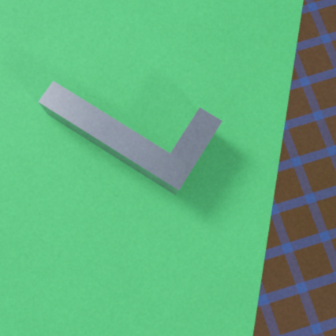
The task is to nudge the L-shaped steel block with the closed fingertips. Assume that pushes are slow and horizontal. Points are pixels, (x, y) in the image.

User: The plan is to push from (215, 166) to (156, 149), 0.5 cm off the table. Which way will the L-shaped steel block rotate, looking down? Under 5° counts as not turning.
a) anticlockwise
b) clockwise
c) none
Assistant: c
